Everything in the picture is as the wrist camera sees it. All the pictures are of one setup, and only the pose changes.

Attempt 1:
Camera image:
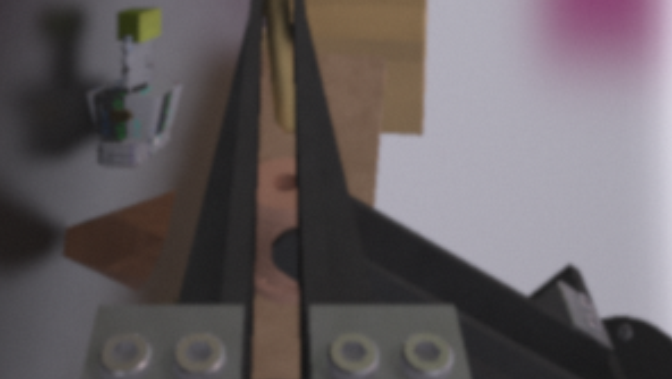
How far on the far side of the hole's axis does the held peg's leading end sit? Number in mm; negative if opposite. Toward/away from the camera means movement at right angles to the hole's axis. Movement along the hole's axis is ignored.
-3.0
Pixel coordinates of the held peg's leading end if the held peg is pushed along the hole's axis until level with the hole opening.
[290, 190]

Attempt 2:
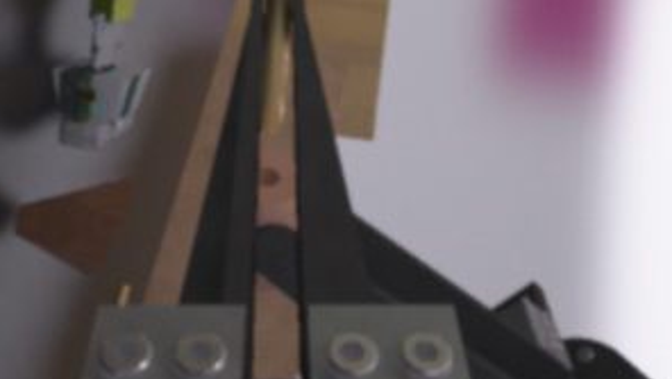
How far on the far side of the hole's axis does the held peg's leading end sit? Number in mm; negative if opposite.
1.4
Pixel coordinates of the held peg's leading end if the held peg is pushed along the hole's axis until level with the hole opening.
[265, 173]

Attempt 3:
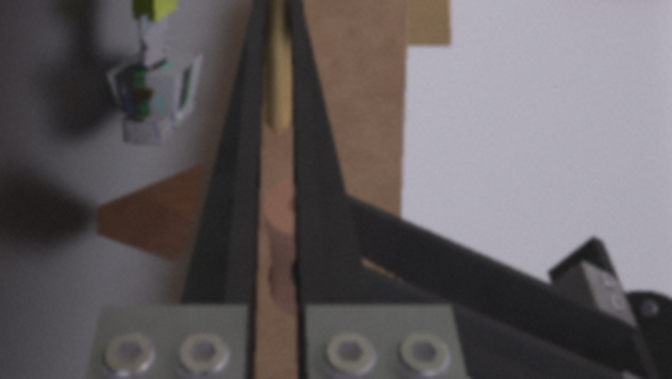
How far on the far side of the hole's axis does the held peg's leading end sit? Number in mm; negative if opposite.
1.9
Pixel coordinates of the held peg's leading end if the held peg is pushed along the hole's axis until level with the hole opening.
[286, 200]

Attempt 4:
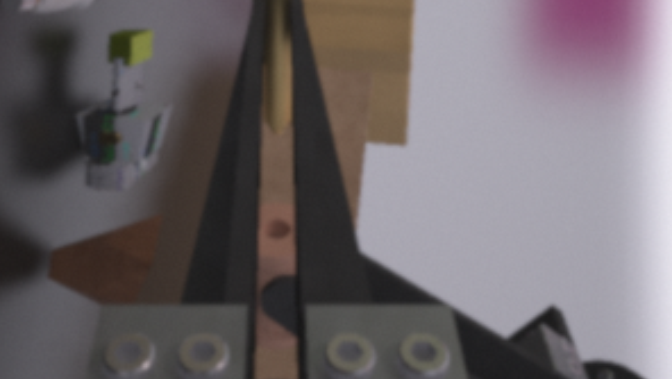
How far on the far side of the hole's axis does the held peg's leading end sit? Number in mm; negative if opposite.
0.0
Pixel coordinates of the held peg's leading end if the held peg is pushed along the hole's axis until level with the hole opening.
[276, 229]

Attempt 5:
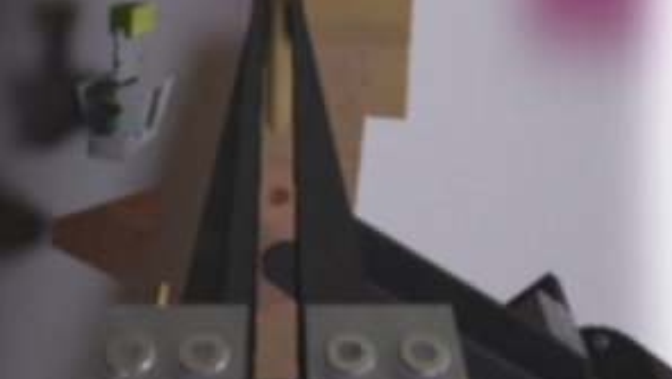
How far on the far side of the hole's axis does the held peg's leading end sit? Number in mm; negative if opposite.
-4.9
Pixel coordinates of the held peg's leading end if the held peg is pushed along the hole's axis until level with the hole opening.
[276, 209]

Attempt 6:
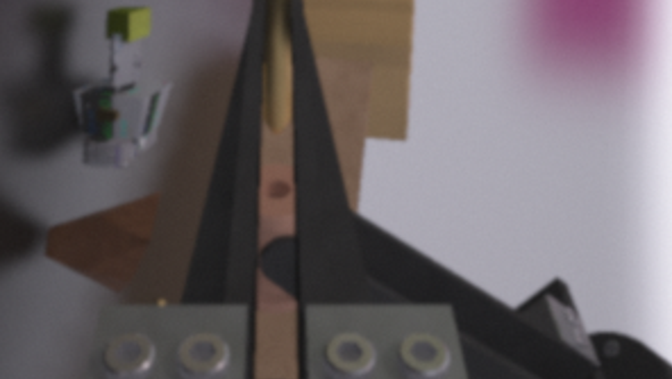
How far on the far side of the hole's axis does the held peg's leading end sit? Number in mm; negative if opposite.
0.1
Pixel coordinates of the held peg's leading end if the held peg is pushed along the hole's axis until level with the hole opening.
[276, 189]
